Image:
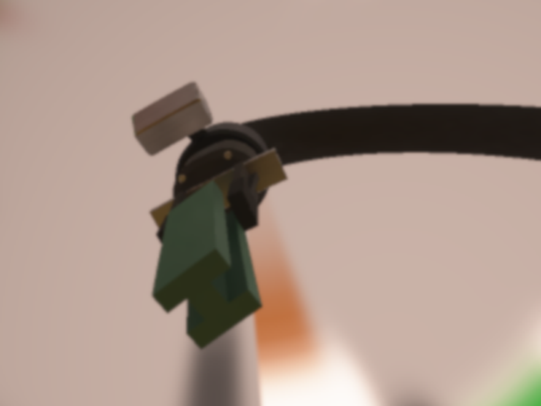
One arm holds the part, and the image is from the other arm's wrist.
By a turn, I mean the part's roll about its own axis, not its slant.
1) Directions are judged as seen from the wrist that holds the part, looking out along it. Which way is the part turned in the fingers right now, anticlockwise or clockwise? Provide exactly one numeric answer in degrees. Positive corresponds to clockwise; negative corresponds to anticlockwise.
8.2
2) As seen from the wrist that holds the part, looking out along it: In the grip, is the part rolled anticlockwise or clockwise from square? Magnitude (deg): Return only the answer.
8.2° clockwise
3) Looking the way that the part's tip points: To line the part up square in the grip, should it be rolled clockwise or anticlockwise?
anticlockwise
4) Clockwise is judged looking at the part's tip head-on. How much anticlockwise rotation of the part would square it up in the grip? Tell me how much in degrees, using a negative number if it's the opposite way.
-8.2
